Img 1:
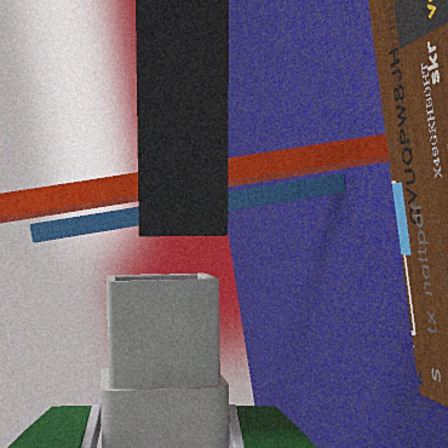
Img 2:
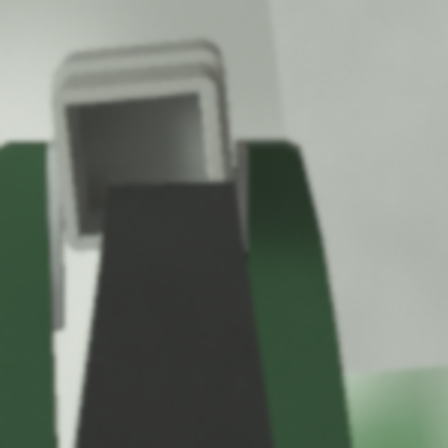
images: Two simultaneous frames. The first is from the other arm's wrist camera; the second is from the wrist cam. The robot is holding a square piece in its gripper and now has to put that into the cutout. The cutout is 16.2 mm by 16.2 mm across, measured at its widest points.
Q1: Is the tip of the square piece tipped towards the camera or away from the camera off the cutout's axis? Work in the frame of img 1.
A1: away
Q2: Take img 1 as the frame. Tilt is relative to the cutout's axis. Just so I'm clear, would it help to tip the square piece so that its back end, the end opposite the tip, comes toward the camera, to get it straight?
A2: No
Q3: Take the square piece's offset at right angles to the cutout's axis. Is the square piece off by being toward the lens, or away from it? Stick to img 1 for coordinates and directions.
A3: Toward the lens, 8.0 mm.
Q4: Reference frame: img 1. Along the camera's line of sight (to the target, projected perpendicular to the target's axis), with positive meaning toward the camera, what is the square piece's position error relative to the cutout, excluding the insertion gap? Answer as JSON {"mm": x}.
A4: {"mm": 8.0}
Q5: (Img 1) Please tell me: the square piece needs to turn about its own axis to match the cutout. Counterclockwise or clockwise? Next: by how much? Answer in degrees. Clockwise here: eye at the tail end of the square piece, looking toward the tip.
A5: 3° counterclockwise
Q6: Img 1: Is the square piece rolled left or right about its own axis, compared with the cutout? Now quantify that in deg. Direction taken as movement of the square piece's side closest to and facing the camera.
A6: 3° left
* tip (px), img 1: [181, 232]
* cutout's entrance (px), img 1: [159, 277]
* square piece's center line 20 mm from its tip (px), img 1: [180, 115]
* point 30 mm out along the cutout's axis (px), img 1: [156, 113]
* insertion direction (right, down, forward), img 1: [0.02, 1.00, 0.08]
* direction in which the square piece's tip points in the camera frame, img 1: [0.01, 0.99, 0.15]
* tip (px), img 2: [174, 243]
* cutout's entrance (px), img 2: [140, 165]
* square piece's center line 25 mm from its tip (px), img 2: [174, 309]
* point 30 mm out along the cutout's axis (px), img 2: [132, 210]
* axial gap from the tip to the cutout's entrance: 8.2 mm
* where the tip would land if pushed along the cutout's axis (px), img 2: [174, 230]
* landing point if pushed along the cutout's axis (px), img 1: [182, 279]
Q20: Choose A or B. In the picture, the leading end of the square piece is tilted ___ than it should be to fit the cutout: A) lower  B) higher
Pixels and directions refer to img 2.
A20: B
